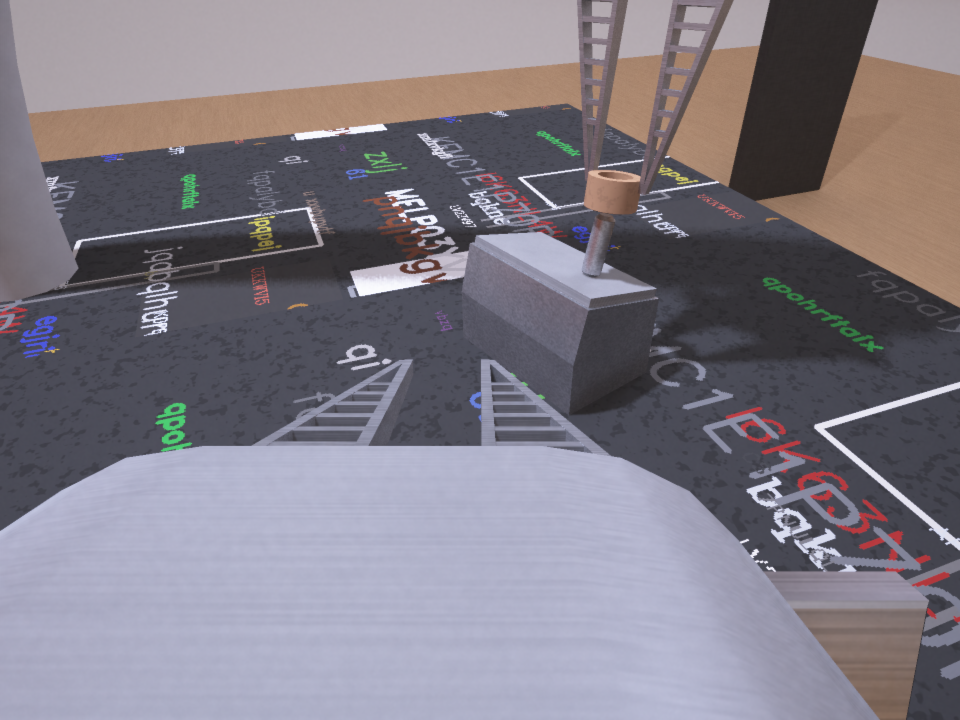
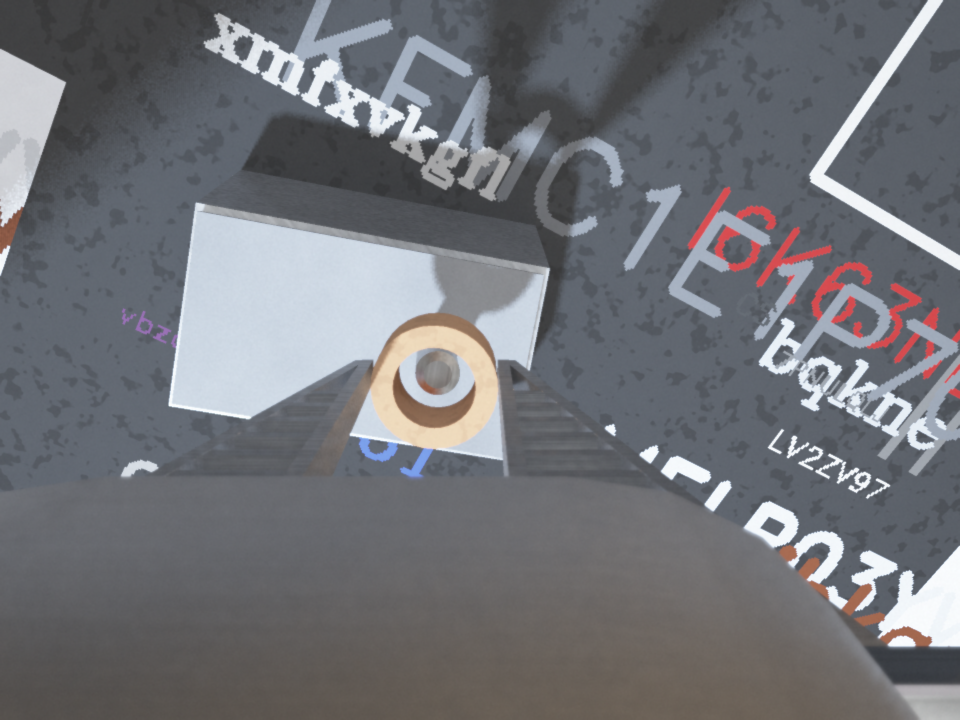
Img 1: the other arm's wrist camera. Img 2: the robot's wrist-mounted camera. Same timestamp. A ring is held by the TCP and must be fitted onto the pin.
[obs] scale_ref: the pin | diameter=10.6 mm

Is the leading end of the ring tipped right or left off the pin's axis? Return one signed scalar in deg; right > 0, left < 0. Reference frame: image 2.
+4
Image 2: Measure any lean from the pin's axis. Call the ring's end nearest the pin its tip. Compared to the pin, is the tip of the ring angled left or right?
Right.
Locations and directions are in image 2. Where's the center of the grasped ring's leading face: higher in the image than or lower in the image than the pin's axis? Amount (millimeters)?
higher, 1.7 mm
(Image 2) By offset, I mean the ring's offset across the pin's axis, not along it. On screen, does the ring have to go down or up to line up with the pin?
Down
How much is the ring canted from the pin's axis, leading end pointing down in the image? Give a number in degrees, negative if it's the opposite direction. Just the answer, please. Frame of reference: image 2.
-4
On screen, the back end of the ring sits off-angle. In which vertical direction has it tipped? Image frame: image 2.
Down
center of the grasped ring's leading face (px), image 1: [610, 207]
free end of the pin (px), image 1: [606, 214]
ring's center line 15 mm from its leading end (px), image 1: [615, 177]
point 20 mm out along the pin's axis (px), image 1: [617, 175]
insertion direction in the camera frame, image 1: [-0.17, 0.87, 0.46]
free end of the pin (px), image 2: [437, 374]
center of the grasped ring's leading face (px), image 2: [437, 370]
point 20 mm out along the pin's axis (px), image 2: [439, 391]
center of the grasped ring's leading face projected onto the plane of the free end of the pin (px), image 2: [437, 367]
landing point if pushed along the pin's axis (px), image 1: [608, 214]
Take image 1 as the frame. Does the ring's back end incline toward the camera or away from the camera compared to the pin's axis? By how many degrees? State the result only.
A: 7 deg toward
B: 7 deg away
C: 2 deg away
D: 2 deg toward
D
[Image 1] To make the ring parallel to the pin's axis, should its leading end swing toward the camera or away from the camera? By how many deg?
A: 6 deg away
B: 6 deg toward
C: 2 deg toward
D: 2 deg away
C
